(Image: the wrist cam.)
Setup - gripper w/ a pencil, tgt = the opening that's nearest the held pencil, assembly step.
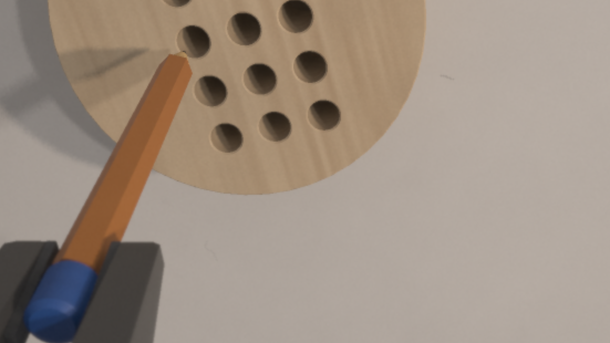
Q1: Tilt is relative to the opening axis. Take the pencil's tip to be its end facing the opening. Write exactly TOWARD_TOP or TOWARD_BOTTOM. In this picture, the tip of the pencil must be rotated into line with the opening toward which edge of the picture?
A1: TOWARD_BOTTOM

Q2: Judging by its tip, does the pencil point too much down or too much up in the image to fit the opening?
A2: up

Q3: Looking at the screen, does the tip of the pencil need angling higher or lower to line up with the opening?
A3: Lower

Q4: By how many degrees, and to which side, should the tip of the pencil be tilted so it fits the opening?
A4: 3° to the right

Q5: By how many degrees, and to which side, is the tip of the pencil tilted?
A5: 3° to the left

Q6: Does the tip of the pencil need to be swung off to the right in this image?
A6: Yes.
